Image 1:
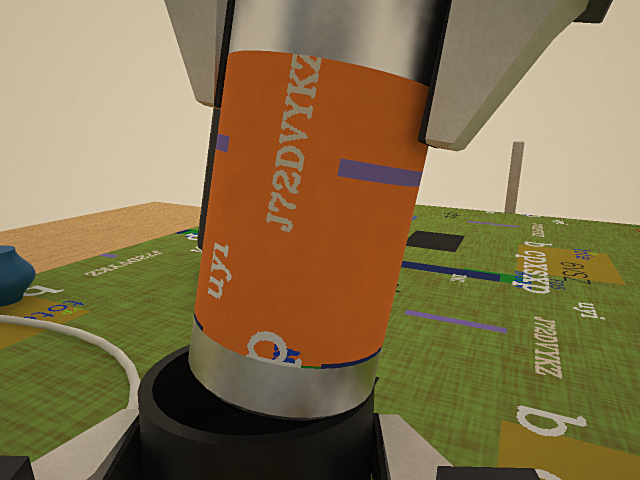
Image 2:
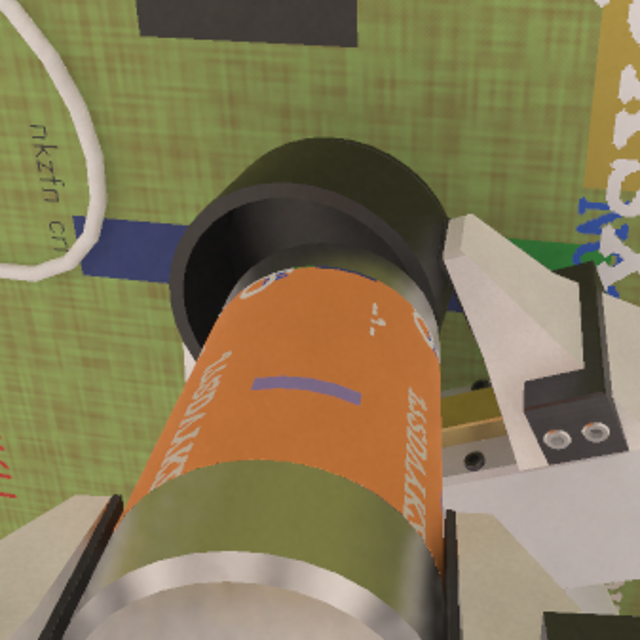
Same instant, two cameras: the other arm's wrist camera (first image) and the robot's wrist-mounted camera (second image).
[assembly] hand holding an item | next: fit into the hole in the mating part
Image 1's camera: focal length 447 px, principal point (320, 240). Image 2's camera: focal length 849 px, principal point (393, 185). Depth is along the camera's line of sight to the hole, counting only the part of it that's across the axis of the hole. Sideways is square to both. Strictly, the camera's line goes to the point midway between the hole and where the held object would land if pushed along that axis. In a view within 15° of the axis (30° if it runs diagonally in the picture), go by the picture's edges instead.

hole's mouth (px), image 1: (260, 373)
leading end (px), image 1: (281, 368)
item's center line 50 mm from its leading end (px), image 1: (319, 159)
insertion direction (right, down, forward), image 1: [-0.01, 0.98, 0.18]
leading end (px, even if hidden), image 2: (330, 338)
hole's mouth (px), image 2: (299, 312)
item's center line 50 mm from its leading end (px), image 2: (291, 511)
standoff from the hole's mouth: 4.2 mm
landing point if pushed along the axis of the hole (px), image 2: (335, 327)
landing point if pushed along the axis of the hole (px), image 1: (282, 384)

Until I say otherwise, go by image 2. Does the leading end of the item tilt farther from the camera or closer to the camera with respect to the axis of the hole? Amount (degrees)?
farther, 7°

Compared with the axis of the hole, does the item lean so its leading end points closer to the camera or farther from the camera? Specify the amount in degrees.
farther, 7°

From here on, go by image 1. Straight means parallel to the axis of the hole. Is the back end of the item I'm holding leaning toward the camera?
Yes.

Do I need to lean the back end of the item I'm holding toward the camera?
No.
